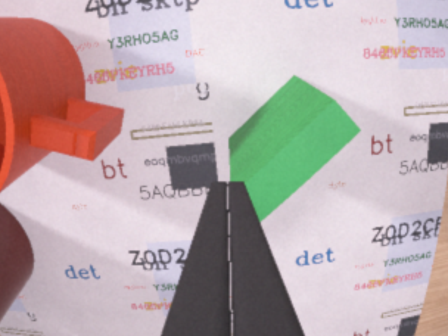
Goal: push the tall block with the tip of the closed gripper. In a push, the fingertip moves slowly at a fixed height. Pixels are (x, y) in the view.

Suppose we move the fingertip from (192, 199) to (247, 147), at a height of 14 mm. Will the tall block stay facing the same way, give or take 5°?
Yes.
